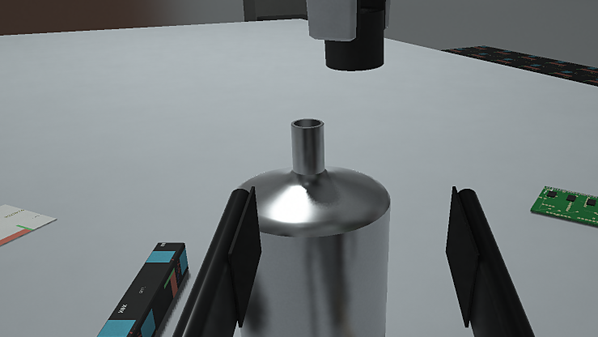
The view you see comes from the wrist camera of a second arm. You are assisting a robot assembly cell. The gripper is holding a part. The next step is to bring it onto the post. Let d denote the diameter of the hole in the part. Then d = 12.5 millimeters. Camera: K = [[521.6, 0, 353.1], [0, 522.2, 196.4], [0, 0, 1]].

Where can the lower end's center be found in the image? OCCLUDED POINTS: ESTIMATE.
(354, 64)

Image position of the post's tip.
(307, 123)

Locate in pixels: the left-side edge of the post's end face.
(290, 123)

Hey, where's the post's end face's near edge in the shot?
(306, 128)

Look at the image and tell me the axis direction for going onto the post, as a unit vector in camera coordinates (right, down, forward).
[-0.01, 0.91, 0.42]

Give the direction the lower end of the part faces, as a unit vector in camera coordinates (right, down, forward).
[0.03, 0.89, 0.45]

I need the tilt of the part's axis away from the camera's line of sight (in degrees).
78 deg

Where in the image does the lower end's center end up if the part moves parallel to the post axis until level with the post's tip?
(354, 129)

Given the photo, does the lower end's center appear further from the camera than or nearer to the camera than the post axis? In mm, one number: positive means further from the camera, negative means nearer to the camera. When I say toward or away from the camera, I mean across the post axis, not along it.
-7.0

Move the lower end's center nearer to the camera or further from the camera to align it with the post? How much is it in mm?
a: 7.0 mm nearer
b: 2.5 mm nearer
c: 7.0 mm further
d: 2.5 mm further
c

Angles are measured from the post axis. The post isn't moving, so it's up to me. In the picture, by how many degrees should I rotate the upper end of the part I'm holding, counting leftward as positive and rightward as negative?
-2°

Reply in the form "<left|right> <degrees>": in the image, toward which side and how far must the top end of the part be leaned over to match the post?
right 2

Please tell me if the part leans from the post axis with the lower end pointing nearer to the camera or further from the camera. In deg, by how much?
further, 2 deg

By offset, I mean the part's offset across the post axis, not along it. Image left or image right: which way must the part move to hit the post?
Image left

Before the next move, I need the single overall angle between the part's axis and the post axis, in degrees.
3 deg

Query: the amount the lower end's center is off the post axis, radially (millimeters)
16.4 mm
